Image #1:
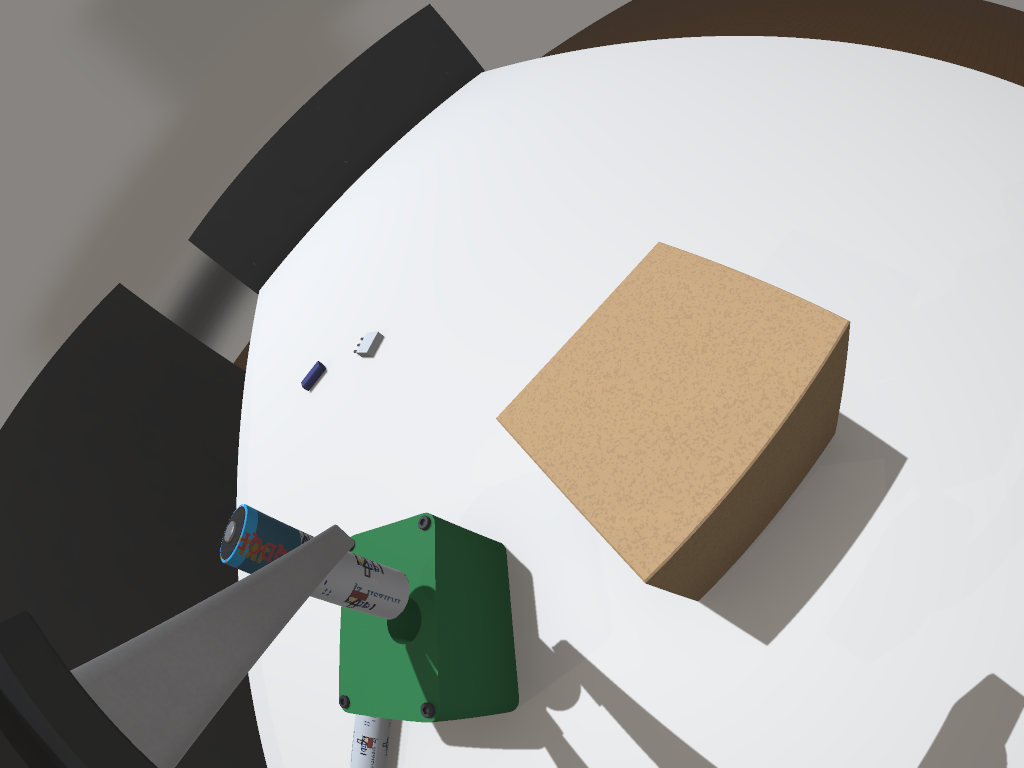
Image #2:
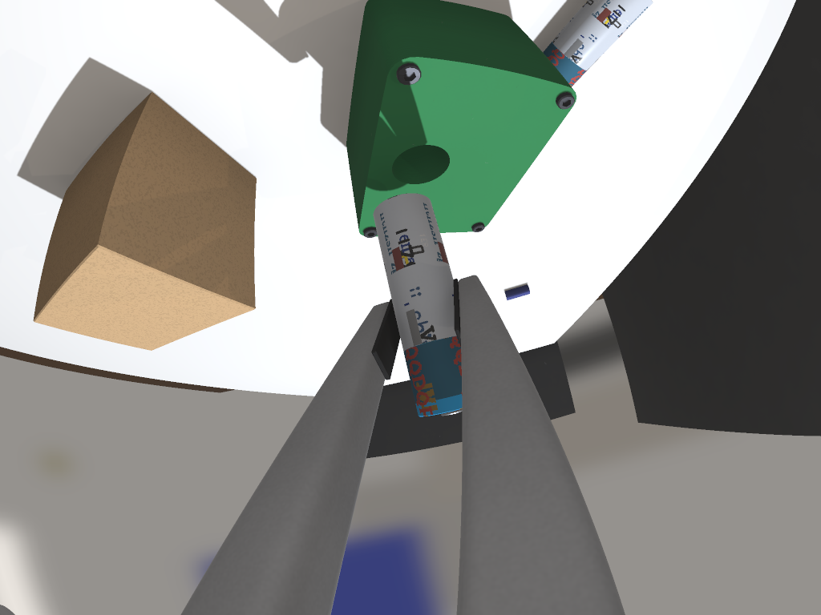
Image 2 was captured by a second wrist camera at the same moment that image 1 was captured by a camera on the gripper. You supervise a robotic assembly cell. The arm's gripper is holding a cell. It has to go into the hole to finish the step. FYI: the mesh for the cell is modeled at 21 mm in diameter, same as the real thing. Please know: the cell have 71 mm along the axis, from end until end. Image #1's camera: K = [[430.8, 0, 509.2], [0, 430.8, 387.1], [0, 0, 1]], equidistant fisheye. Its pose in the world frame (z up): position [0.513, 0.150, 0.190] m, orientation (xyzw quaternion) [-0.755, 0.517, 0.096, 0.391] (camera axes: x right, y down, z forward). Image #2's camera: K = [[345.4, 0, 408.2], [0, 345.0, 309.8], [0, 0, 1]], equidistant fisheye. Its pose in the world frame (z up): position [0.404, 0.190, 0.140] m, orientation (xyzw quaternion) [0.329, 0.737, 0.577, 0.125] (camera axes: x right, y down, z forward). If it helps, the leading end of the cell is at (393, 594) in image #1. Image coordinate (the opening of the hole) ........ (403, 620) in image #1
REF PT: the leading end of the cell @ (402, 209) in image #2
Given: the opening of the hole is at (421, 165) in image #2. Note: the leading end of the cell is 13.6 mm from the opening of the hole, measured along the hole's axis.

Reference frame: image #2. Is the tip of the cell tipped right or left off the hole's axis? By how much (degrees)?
Left, 1 degree
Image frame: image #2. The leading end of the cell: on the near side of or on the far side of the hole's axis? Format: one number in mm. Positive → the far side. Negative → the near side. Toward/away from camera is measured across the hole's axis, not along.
+5
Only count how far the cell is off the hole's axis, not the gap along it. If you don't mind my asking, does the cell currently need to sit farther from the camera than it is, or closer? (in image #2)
closer
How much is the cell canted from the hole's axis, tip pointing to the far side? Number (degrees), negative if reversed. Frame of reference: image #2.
-5
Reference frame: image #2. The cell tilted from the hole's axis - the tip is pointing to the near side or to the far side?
Near side
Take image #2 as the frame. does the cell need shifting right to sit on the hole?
yes
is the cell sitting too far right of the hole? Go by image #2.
no
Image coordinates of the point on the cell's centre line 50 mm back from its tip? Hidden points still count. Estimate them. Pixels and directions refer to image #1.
(283, 555)
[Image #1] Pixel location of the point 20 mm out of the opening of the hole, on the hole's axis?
(367, 613)
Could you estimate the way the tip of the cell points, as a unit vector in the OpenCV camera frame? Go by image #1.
[0.59, 0.53, 0.61]
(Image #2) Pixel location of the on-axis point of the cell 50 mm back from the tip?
(436, 347)
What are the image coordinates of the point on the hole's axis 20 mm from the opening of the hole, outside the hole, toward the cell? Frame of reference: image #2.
(434, 209)
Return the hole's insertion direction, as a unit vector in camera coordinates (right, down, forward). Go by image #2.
[-0.19, -0.93, 0.30]
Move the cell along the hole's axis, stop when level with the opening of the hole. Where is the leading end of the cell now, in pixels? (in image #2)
(395, 180)
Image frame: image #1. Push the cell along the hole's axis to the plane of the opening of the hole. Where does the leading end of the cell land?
(416, 600)
